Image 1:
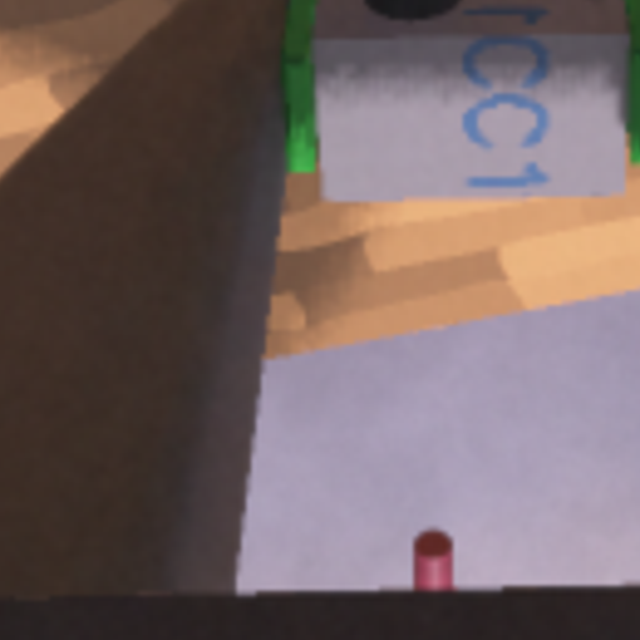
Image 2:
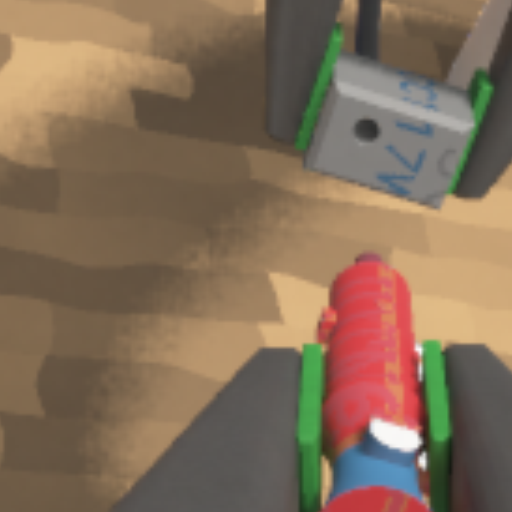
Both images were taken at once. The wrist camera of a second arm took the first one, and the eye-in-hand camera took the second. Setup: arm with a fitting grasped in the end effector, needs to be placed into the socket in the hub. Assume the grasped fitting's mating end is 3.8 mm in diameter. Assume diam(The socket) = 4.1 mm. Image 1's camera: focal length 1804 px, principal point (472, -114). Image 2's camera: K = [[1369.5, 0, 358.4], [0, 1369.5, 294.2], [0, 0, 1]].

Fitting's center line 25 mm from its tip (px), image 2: (371, 356)
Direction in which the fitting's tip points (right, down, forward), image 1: [0.01, -0.91, -0.42]
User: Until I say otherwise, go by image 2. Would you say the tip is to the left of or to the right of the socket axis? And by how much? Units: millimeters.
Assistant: 0.0 mm
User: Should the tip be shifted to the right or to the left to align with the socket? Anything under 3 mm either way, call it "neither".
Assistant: neither
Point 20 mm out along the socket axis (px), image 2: (367, 186)
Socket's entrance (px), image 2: (366, 131)
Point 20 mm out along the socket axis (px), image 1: (426, 350)
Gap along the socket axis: 43.6 mm
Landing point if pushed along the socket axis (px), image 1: (419, 163)
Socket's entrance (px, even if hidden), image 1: (419, 163)
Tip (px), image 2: (368, 264)
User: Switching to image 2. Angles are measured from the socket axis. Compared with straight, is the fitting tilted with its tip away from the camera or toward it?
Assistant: It's tilted with its tip away from the camera.
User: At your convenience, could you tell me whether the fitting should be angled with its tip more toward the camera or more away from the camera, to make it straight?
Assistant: Toward
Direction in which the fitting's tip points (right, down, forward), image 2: [0.00, -0.43, 0.90]
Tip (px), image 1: (433, 543)
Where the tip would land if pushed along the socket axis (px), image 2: (366, 131)
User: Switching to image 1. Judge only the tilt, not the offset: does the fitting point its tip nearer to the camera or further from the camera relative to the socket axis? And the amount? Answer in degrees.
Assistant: Unclear from this view: somewhere between 10° nearer and 19° further. I'd look again from closer, or from another side.
